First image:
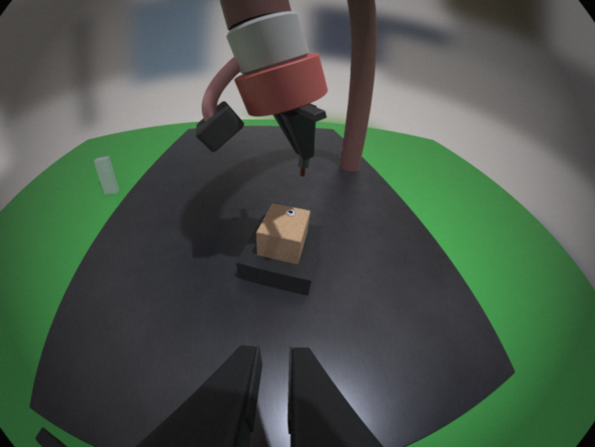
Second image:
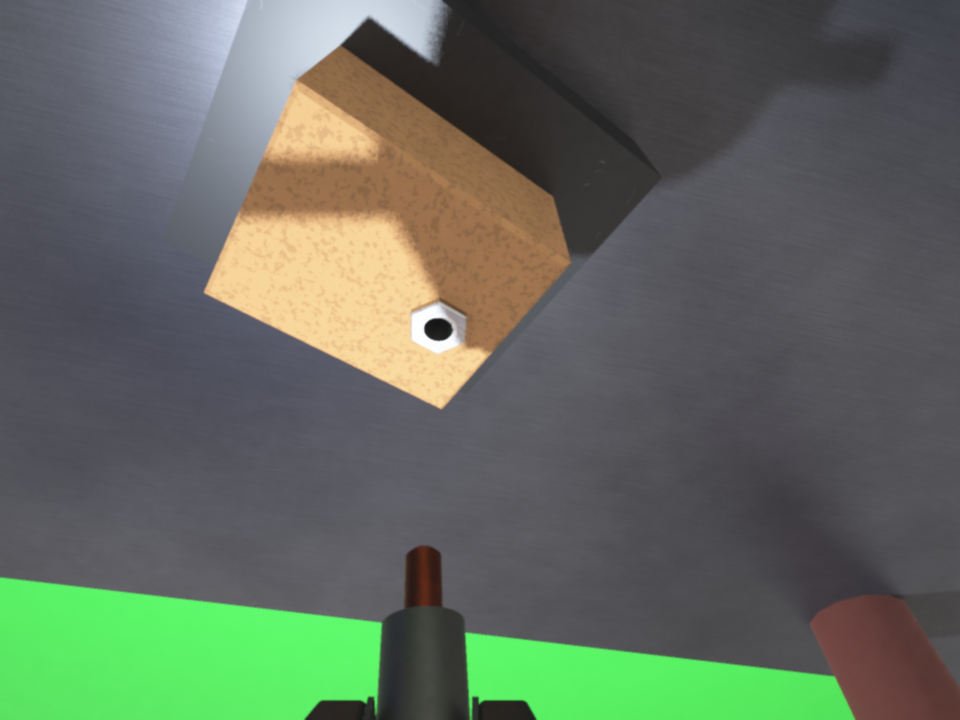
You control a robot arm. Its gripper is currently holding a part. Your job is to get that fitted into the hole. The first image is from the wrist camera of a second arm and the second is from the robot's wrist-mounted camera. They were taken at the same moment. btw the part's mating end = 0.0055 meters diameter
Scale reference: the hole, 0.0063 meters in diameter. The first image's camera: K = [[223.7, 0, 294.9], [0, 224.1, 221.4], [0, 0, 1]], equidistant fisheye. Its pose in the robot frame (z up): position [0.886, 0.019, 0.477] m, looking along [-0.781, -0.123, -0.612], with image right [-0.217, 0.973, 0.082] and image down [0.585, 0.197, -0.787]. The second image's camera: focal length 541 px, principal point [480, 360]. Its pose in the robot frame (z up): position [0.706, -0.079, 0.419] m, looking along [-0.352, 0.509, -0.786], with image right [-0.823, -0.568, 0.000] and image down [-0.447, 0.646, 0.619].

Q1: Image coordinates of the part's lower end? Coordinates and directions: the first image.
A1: [302, 175]

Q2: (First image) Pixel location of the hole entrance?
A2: [290, 212]

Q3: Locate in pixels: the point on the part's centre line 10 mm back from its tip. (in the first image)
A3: [303, 167]

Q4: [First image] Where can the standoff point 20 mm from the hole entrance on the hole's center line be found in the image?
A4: [292, 197]

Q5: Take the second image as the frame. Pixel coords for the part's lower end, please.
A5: [423, 551]

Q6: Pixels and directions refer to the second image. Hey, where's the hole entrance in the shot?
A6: [438, 329]

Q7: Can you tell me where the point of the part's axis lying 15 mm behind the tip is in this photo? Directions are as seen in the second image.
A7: [423, 655]

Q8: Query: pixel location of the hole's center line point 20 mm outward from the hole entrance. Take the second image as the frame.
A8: [431, 393]

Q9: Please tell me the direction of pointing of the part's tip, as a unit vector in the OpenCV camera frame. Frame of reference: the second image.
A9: [-0.08, -0.66, 0.75]

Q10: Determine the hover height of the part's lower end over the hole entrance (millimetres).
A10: 45.9

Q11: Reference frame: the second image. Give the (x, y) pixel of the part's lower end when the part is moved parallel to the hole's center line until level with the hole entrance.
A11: [440, 365]

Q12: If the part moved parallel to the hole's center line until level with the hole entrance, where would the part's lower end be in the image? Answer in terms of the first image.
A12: [298, 210]

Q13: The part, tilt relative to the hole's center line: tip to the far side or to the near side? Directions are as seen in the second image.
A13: near side

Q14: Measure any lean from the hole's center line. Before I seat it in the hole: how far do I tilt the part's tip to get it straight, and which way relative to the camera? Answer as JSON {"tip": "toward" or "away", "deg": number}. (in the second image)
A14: {"tip": "away", "deg": 3}

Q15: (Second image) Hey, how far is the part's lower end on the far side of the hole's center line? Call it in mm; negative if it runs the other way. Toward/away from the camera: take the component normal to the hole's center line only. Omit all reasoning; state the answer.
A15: 9.6

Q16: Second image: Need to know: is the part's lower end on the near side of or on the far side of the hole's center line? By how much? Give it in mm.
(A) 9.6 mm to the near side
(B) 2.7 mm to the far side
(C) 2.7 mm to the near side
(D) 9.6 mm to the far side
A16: D

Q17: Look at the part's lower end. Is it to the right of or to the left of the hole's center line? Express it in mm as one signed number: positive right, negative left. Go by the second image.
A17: 1.3

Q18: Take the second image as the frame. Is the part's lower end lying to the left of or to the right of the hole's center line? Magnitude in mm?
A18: 1.3 mm right

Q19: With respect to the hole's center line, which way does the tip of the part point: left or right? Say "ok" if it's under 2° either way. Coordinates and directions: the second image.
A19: left

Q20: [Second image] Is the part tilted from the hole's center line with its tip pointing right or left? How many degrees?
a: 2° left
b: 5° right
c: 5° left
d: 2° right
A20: c
